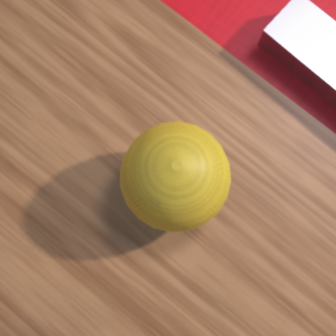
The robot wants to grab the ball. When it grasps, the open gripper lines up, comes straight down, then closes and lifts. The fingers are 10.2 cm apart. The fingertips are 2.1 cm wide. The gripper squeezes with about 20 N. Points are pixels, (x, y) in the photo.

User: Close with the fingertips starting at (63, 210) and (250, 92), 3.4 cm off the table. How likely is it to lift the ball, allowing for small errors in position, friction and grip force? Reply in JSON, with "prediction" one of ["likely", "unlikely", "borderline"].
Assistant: {"prediction": "borderline"}
